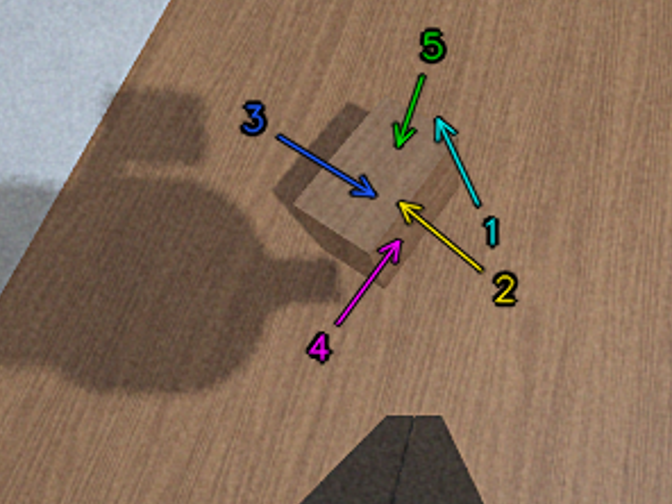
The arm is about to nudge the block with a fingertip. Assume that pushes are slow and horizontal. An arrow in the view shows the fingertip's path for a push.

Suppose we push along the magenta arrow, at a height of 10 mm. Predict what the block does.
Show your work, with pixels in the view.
The push goes from [337, 323] to [398, 241].
In the view, it goes mostly up.
The center of mass is at [385, 194]. Projected to the push's height, it's at [388, 208].
The push's line passes right of the center of mass.
Pushing up, right of the center of mass, turns it counterclockwise.
Answer: It slides, and turns counterclockwise by about 20° (seen from above).
